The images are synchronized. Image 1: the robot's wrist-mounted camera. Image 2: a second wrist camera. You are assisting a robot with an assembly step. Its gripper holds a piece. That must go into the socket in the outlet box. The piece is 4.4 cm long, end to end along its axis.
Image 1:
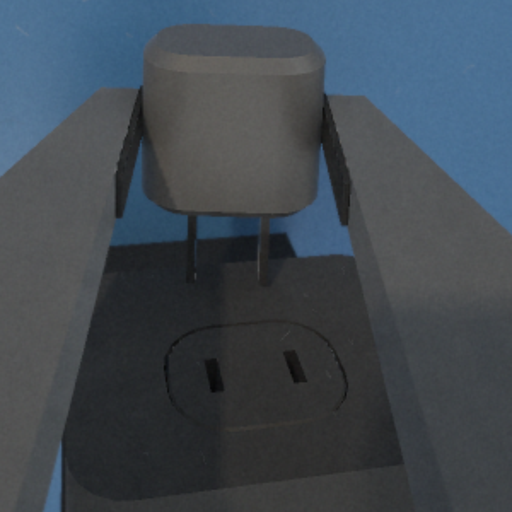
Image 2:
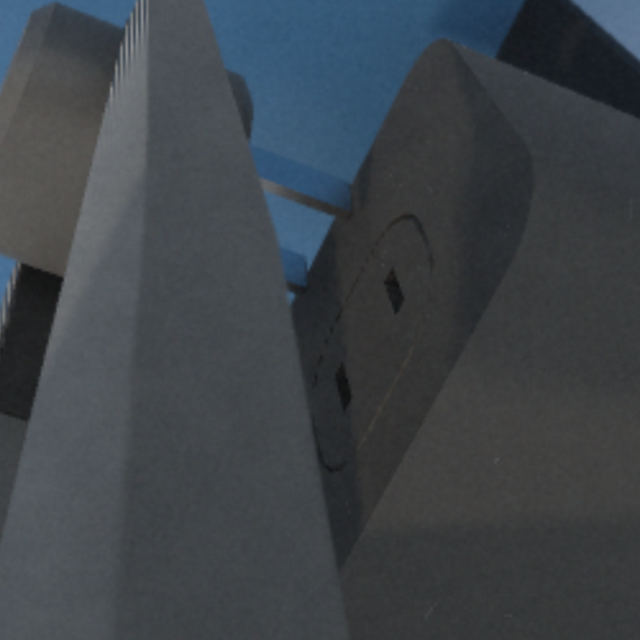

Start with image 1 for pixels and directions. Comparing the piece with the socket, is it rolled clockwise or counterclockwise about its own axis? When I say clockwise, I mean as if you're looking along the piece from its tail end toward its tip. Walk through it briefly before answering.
Across its tip, its midline runs from (187, 273) to (266, 276)
Matched to the socket, that would run from (187, 278) to (265, 271)
So it's rolled about 11° clockwise
So: Clockwise

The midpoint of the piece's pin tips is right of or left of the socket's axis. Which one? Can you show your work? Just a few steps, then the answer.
Tip at (226, 275), socket at (254, 370)
Gap along the axis ≈ 1.3 mm
Pushed straight in, it lands at (226, 281)
Its miss has a component of 31.7 px left
Scale that way ≈ 6.0 px/mm
Offset = 31.7 / 6.0 = 5.3 mm
So: Left

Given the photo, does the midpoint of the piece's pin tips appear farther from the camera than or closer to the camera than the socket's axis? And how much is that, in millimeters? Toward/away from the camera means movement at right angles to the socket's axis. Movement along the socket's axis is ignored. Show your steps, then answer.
Image 1: tip at (226, 275), socket at (254, 370)
Image 2: tip at (328, 240), socket at (368, 339)
Let g be the gap along the axis, d the offset away from image 1's camera, and s the offset to the right in image 1
s ≈ -5.3 mm
In image 1 it looks 14.7 mm out along the axis: 0.77 g + 0.64 d + 0.02 s = 14.7
In image 2 it looks -9.7 mm across the axis (down is positive): -0.64 d - 0.77 s = -9.7
Solving: g = 1.3 mm, d = 21.5 mm
So: Farther, 21.5 mm
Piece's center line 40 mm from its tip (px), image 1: (233, 64)
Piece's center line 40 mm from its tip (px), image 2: (25, 127)
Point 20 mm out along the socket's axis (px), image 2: (197, 278)
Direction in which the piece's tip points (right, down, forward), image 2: [0.91, 0.37, 0.19]
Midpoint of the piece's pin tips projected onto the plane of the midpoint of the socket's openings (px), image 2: (337, 243)
